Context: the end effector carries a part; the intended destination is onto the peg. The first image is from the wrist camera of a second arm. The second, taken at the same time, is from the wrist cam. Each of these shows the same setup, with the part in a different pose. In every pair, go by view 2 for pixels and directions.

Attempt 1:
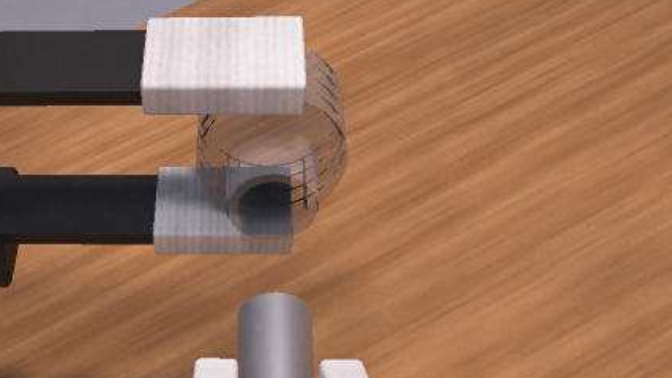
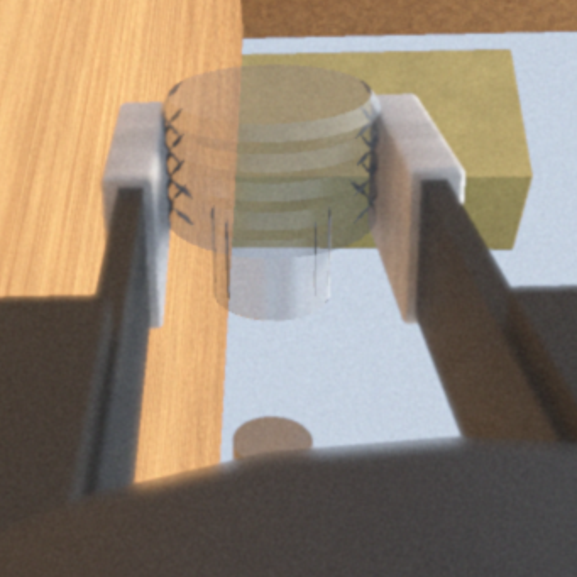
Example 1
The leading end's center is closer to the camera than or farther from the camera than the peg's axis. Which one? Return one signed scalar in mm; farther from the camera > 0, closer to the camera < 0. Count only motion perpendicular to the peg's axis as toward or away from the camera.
0.0
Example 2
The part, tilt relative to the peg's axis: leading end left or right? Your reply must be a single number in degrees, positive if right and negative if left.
0
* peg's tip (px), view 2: [272, 440]

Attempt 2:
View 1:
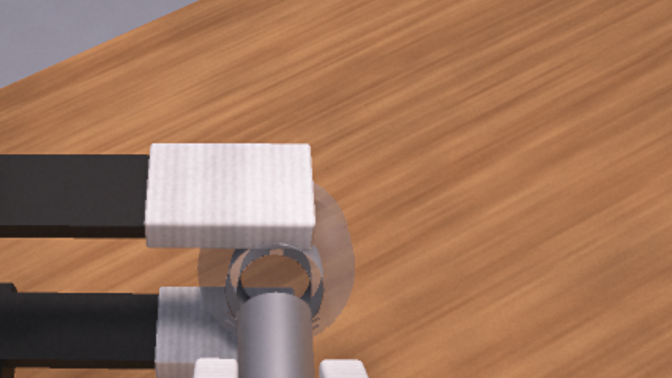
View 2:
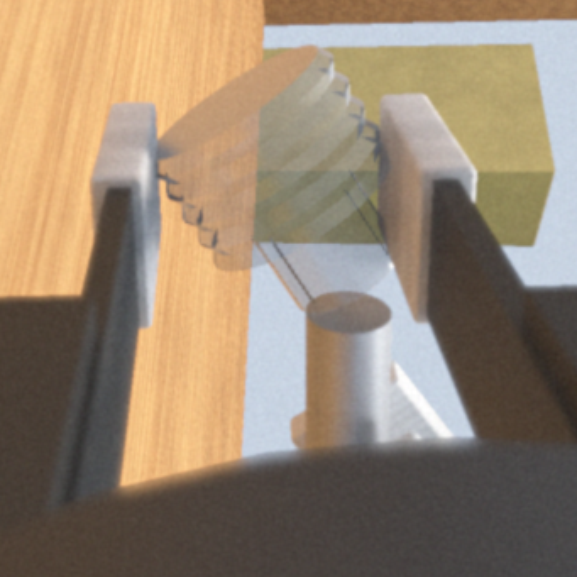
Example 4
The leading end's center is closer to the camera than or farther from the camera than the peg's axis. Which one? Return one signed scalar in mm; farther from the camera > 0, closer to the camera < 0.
0.0
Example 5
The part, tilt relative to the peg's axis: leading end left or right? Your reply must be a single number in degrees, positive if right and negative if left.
32
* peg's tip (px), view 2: [348, 311]

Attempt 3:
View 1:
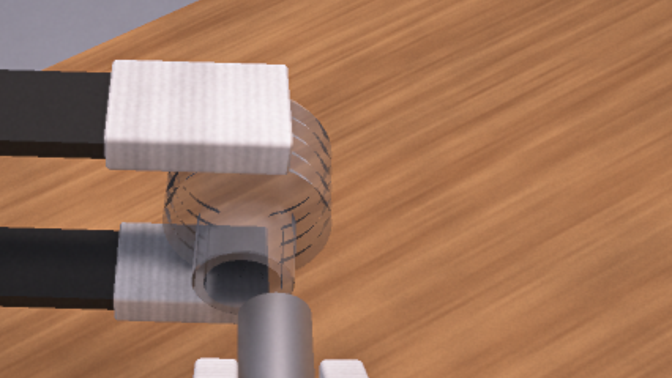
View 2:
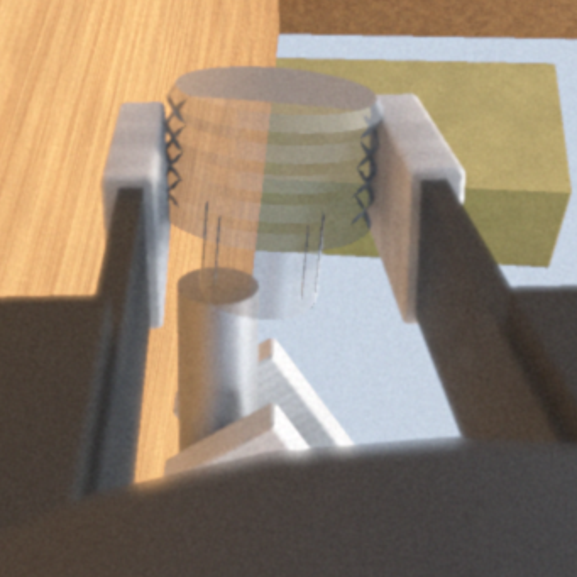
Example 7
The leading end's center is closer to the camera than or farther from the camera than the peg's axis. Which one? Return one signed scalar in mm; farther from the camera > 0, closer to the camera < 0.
-6.5
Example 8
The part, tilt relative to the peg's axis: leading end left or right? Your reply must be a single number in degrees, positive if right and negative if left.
-4
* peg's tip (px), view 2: [217, 285]

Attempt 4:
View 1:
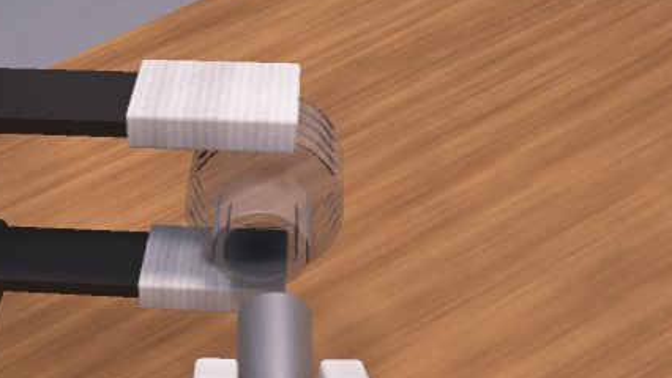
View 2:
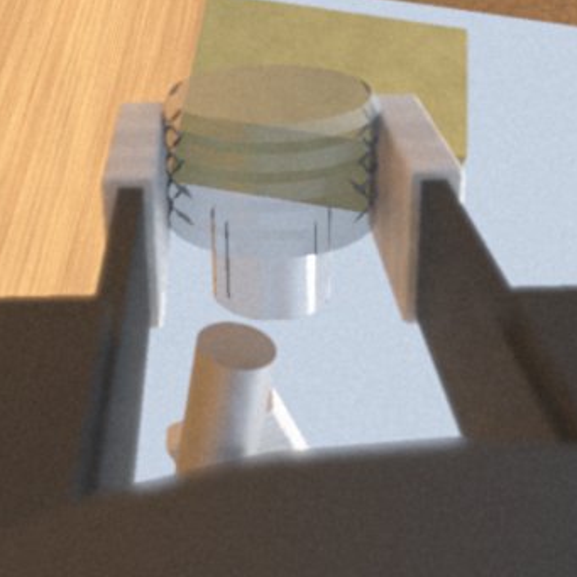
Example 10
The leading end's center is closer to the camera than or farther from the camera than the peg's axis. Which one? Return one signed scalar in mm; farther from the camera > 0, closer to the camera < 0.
-2.2
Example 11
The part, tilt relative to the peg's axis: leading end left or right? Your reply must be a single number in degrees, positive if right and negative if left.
10
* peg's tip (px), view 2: [236, 345]

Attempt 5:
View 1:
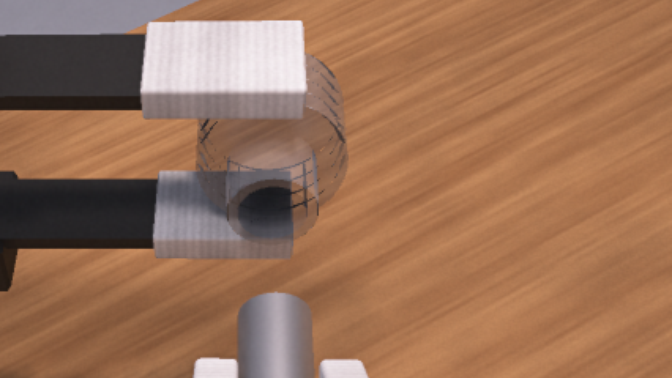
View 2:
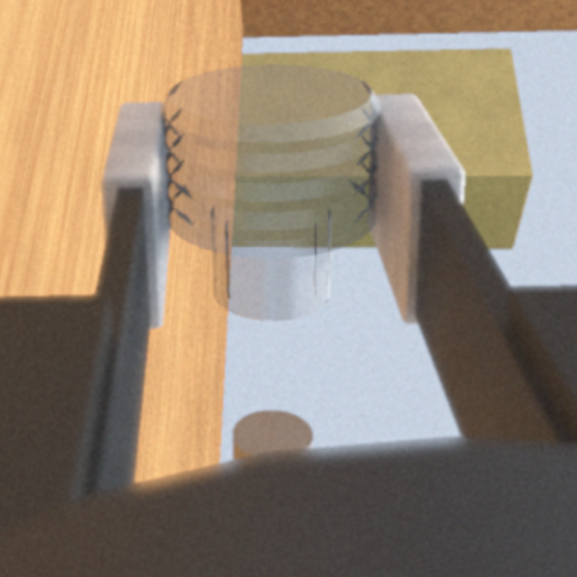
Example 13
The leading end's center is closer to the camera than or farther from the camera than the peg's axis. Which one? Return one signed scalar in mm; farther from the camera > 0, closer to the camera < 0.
0.0
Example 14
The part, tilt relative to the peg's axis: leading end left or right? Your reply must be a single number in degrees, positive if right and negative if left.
0
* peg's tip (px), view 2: [272, 433]

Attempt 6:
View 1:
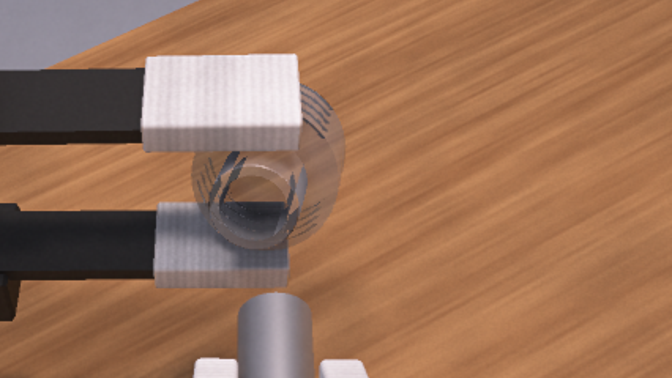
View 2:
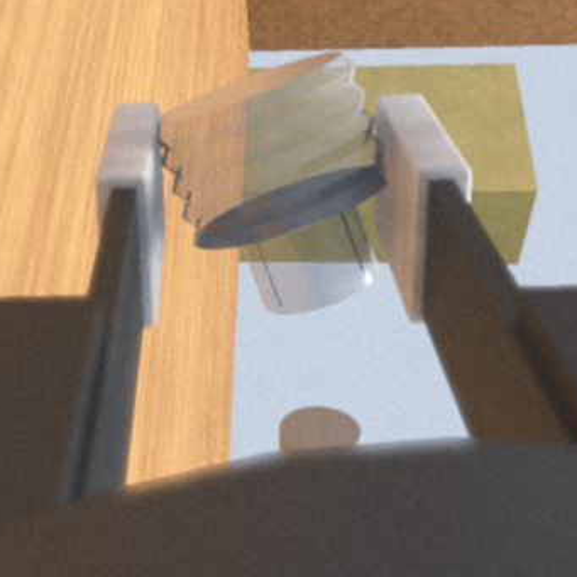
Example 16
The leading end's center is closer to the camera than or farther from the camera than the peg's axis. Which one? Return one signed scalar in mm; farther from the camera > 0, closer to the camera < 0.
-4.1
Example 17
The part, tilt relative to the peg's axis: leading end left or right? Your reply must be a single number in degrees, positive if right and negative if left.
20
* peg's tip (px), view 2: [319, 429]
